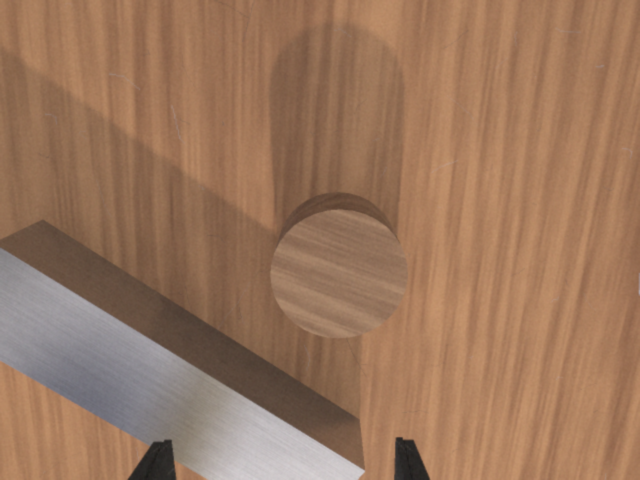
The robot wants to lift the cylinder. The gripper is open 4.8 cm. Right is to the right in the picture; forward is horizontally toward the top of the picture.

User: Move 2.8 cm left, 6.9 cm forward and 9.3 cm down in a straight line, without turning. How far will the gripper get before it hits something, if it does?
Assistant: About 6.0 cm
